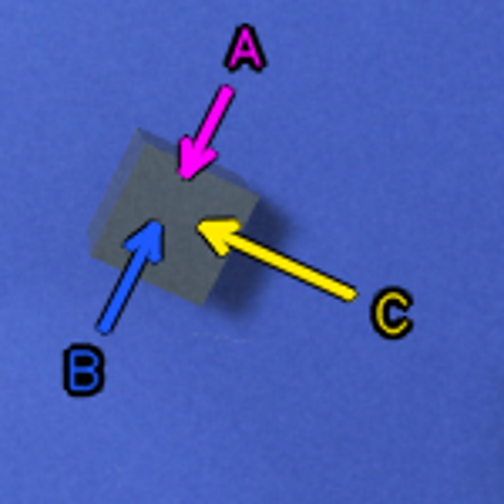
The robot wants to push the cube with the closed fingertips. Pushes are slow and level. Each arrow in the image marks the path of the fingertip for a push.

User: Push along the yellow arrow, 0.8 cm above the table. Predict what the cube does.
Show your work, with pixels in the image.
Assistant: The push goes from [350, 294] to [204, 226].
In the image, it goes mostly left.
The center of mass is at [168, 213]. Projected to the push's height, it's at [165, 207].
The push's line passes through the center of mass.
Pushing left, through the center of mass, slides it with almost no turn.
Answer: It slides along with almost no turn.
